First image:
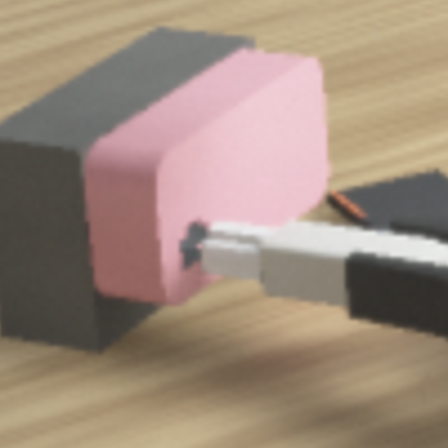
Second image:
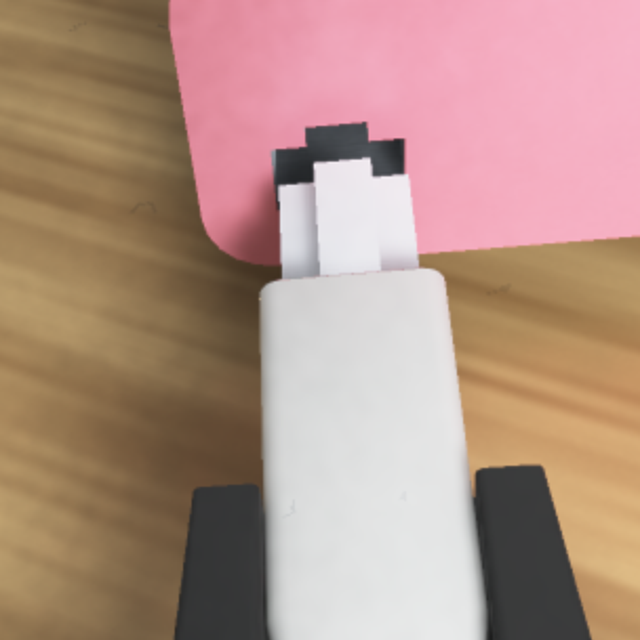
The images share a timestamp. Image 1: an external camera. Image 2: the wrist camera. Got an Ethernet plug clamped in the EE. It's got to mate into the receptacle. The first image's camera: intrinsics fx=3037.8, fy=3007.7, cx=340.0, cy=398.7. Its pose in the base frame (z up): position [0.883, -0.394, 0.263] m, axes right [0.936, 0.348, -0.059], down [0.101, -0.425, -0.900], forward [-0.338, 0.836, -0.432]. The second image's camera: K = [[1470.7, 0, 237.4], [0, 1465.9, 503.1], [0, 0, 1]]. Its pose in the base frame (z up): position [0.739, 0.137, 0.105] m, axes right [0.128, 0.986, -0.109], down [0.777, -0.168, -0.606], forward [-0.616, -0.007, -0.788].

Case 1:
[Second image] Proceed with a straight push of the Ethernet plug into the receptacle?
Yes. It's lined up and straight, so push it straight in.
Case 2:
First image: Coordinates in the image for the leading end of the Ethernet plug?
(214, 248)
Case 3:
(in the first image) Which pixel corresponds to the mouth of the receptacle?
(195, 246)
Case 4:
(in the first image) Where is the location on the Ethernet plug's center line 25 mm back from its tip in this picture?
(317, 263)
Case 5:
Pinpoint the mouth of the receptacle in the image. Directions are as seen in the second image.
(339, 175)
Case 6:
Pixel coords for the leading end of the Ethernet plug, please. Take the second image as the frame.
(345, 206)
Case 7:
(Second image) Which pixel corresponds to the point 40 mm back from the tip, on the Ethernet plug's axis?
(371, 561)
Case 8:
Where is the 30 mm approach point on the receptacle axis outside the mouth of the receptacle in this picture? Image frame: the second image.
(355, 417)
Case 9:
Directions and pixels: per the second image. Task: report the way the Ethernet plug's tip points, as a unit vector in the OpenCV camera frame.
[0.00, -0.79, 0.61]
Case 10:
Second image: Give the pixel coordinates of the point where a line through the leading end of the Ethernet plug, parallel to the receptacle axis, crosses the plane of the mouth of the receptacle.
(342, 174)
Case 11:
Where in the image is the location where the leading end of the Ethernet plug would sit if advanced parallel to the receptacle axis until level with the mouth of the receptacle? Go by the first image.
(195, 245)
